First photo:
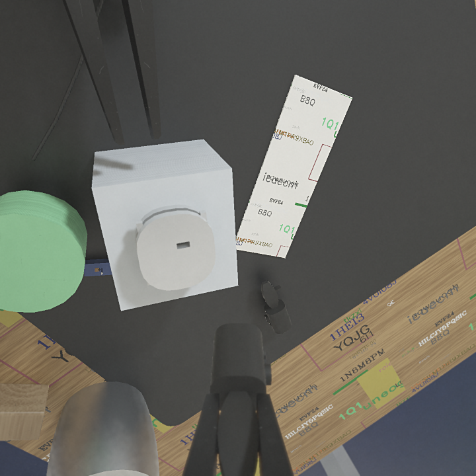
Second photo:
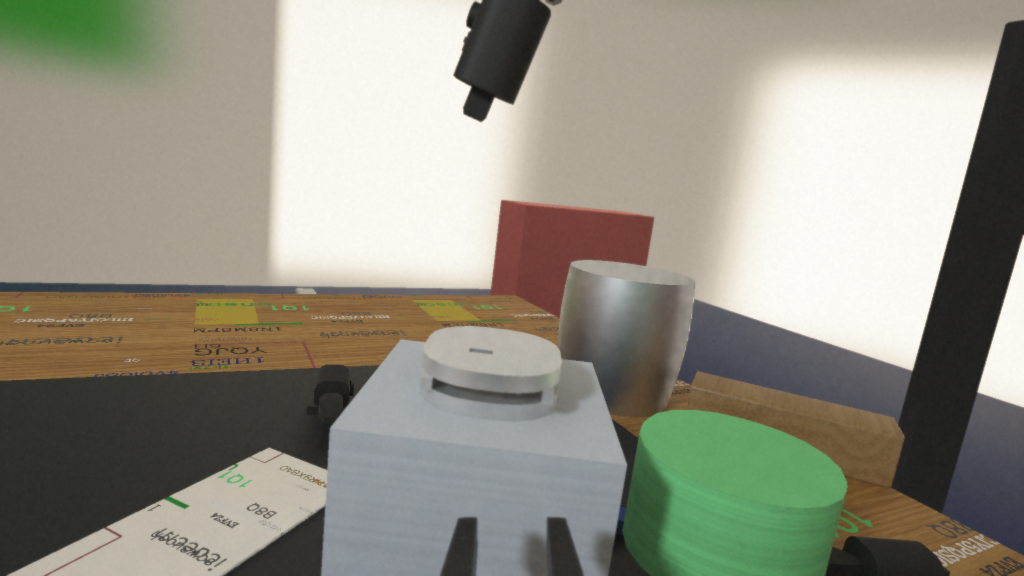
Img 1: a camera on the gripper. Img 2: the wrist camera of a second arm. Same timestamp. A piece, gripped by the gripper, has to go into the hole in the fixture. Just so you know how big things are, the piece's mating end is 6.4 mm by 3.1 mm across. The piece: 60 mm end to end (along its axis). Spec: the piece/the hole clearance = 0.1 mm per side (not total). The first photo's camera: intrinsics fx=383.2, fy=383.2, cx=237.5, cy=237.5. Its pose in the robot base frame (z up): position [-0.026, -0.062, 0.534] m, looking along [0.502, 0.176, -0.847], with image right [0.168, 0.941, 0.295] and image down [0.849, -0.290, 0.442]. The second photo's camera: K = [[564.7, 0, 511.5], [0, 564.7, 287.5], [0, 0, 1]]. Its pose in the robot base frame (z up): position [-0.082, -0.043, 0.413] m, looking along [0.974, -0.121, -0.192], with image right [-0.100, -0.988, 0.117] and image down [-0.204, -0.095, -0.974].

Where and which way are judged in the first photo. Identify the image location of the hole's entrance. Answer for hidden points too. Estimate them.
(183, 245)
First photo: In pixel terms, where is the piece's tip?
(238, 326)
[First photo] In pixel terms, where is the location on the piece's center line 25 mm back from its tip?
(238, 377)
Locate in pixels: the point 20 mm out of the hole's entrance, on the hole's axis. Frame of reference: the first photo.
(190, 265)
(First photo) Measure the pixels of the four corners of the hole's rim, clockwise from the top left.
(176, 243), (189, 241), (190, 246), (177, 249)
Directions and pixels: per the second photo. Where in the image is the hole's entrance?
(481, 351)
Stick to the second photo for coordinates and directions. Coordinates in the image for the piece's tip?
(472, 118)
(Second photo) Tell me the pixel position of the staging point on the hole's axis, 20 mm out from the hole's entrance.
(488, 281)
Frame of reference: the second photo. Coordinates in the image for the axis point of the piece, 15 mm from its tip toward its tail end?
(494, 63)
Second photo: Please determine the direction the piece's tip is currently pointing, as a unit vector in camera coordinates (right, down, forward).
[-0.40, 0.89, 0.22]
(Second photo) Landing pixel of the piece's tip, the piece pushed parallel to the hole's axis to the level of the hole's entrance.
(449, 342)
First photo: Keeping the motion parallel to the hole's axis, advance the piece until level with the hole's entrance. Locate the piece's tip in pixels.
(202, 248)
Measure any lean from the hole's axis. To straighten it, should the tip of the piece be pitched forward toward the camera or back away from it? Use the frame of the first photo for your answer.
The tip should be pitched forward toward the camera.
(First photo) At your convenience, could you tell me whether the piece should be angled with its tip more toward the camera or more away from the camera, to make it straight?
Toward
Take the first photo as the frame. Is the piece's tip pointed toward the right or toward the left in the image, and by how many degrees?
Toward the right, 16°
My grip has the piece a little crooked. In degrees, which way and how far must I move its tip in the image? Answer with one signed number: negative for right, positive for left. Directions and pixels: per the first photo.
16°
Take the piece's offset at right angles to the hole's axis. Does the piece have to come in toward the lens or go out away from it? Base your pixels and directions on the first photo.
in
